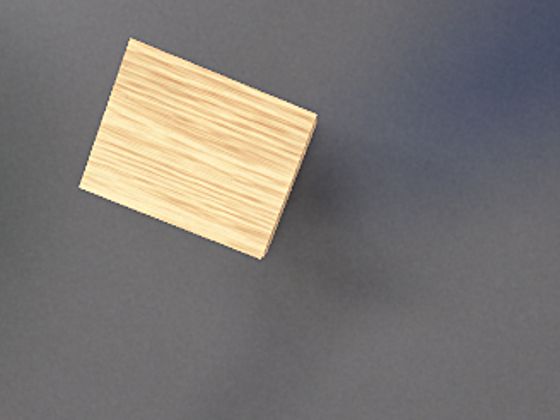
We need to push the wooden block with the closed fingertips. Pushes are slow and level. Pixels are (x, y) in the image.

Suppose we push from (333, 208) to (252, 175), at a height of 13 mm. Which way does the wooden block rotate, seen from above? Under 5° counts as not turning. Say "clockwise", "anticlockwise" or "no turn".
no turn

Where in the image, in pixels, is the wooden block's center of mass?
(203, 153)

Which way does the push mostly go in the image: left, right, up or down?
left
